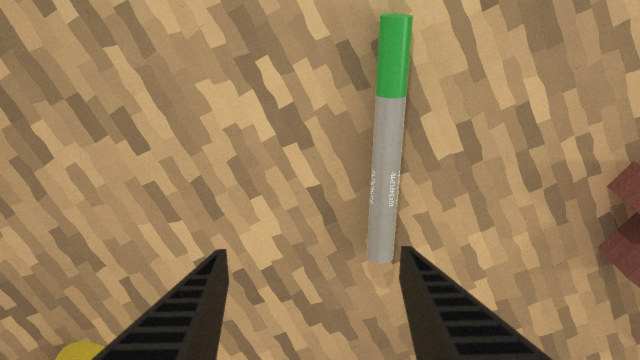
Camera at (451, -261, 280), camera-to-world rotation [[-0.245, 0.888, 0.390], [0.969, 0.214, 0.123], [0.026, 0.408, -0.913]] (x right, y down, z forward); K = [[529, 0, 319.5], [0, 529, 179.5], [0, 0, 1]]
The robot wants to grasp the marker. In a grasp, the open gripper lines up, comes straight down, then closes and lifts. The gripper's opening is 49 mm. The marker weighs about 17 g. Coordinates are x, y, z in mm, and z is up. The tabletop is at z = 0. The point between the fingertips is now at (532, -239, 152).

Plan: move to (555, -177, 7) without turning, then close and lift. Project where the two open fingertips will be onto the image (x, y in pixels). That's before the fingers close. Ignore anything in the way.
(364, 178) and (450, 177)

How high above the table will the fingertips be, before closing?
7 mm

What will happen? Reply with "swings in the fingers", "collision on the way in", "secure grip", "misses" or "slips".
secure grip

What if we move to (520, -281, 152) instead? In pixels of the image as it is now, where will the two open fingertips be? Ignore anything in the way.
(80, 198) and (265, 195)

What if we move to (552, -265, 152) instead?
(130, 306) and (298, 303)

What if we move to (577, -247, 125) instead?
(195, 323) and (331, 321)

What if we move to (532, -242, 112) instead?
(234, 201) and (373, 199)

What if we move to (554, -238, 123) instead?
(232, 272) and (371, 269)

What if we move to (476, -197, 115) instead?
(408, 81) and (561, 80)

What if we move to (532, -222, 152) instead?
(287, 277) and (456, 274)

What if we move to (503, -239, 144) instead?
(250, 163) and (426, 161)
